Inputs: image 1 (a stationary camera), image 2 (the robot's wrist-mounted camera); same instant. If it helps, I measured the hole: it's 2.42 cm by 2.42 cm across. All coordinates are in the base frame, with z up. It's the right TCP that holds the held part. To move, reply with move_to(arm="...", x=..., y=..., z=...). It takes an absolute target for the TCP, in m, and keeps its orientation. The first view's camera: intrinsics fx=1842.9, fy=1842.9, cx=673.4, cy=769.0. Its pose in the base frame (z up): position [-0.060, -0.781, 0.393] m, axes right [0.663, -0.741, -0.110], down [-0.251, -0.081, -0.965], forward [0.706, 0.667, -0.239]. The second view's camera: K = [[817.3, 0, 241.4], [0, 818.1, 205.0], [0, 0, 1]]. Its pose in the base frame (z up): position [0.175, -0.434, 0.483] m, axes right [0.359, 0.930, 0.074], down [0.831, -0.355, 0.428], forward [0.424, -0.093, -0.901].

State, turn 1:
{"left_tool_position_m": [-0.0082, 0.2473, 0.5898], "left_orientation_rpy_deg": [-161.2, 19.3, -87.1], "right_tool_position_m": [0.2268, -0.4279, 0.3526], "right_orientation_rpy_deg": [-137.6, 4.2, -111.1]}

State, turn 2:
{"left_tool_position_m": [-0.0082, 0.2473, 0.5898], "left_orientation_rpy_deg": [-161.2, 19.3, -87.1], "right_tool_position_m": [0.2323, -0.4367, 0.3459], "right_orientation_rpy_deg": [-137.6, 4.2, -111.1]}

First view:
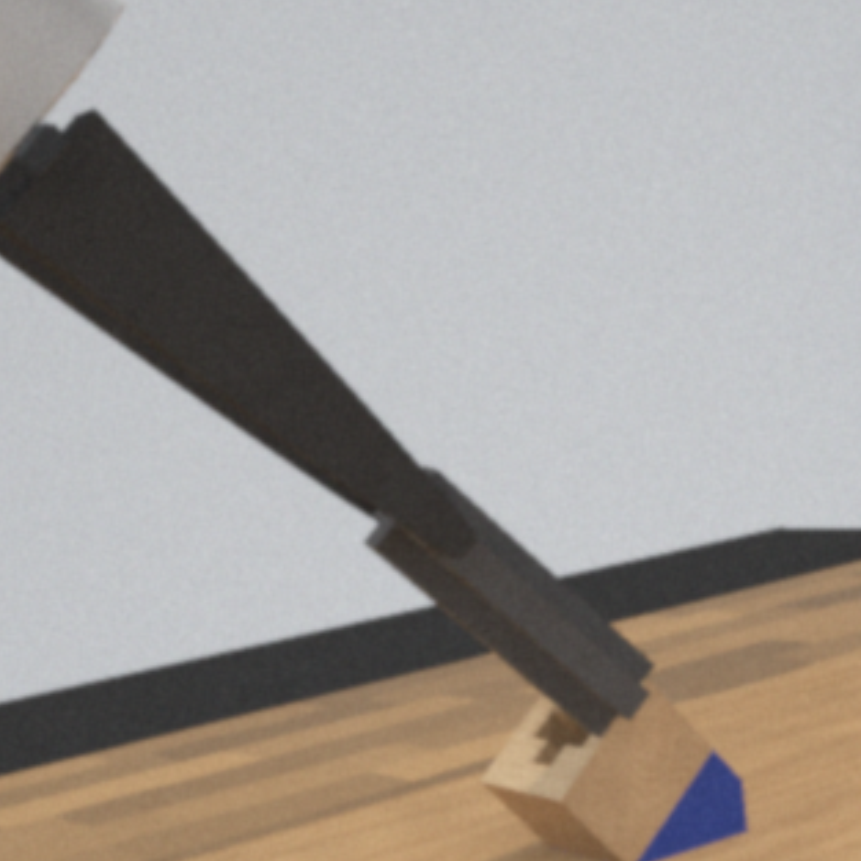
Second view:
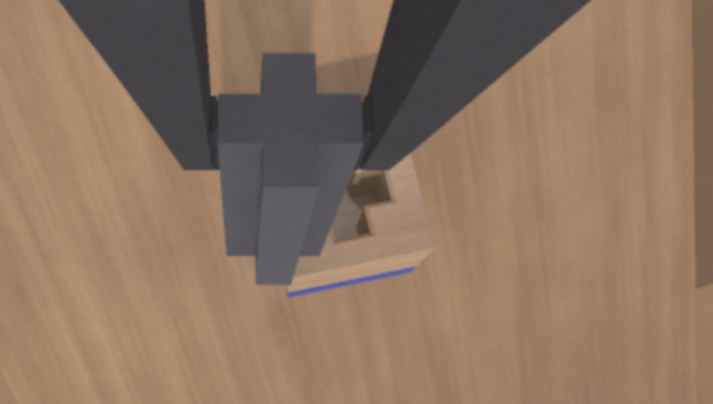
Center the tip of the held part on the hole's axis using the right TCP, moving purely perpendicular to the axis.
move_to(arm="right", x=0.2288, y=-0.4150, z=0.3401)
